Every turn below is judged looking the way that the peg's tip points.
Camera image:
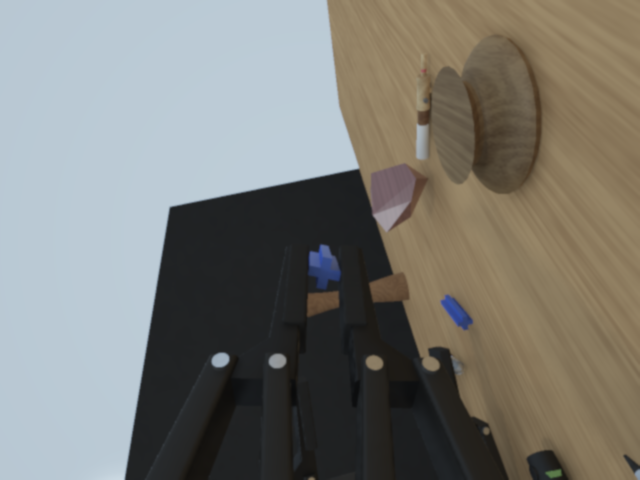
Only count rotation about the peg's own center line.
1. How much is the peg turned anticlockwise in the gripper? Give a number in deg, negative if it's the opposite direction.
-10
